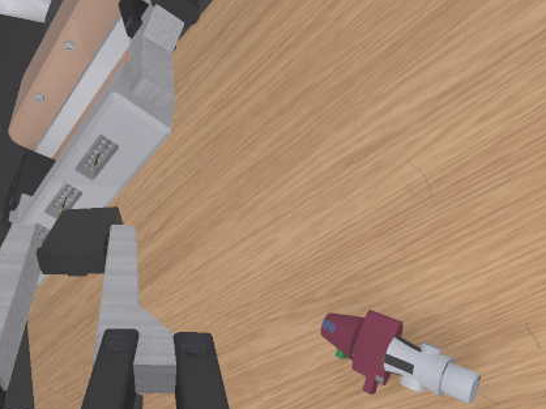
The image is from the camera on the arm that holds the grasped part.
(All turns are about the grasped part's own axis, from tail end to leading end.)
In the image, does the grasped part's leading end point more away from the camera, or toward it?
Away
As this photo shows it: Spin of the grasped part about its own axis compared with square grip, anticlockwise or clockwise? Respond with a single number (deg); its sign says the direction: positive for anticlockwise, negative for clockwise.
+11.0
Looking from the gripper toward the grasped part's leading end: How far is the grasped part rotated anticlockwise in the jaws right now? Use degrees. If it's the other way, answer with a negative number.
+11.0
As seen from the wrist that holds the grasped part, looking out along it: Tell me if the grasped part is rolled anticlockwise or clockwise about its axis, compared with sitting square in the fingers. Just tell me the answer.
Anticlockwise
